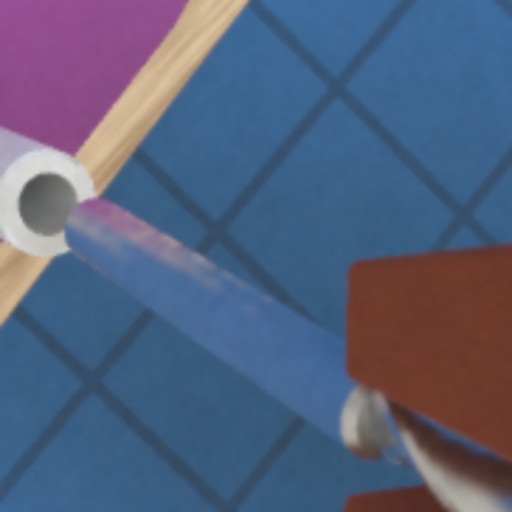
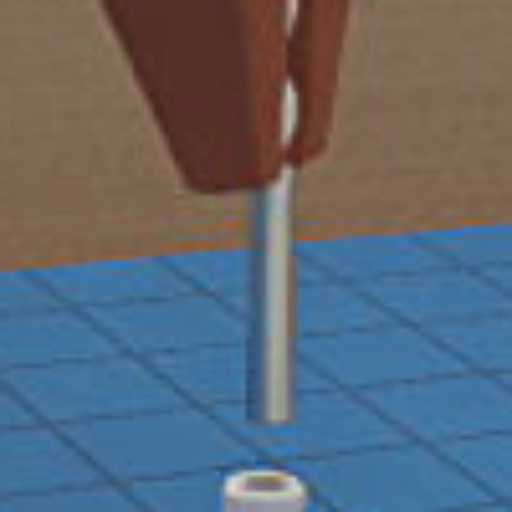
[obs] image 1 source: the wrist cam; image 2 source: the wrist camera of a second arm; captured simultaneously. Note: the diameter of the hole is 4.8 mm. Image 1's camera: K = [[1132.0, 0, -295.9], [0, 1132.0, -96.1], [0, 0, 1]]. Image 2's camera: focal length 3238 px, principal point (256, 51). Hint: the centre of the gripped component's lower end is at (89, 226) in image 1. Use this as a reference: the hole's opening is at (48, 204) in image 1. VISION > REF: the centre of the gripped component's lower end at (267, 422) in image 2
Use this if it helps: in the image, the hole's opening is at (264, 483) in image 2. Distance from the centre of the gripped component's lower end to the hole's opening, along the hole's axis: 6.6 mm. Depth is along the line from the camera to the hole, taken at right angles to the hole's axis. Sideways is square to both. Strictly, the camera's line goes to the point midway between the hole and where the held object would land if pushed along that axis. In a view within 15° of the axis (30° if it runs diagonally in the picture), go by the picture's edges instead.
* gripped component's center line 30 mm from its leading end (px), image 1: (458, 467)
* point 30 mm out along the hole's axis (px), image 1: (313, 340)
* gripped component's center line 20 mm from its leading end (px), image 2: (271, 225)
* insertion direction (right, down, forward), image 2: [-0.05, 0.97, 0.23]
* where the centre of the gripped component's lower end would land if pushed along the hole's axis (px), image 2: (264, 483)
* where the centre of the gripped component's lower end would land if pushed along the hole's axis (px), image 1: (48, 205)
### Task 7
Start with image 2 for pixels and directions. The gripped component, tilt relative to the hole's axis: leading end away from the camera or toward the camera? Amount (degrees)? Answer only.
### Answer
toward, 7.8°
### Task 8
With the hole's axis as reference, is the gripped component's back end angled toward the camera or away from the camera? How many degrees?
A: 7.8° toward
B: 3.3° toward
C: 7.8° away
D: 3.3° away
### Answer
C
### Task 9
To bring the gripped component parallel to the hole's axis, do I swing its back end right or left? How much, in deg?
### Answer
right, 2.1°
